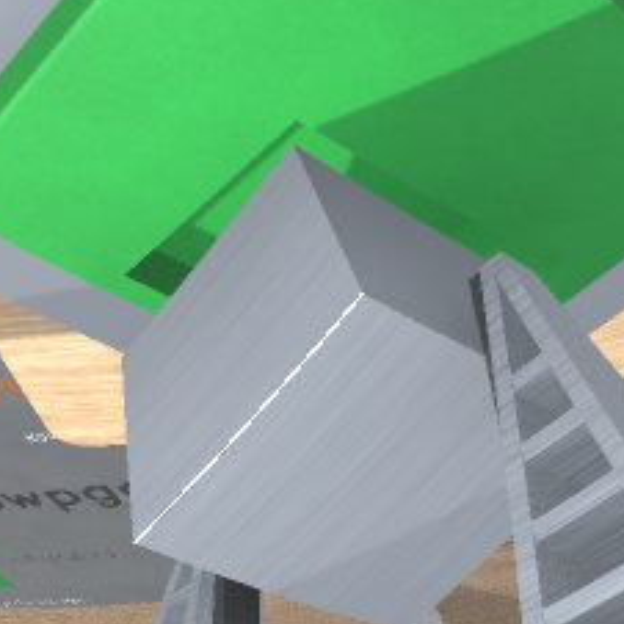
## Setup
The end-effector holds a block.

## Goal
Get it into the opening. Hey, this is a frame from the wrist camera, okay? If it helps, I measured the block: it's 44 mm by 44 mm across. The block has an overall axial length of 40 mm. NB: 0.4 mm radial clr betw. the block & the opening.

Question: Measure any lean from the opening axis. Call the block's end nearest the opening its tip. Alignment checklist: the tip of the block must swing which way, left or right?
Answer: right
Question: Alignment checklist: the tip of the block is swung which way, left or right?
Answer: left
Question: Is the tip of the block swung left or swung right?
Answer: It's swung left.
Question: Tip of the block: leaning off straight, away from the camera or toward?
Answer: Away
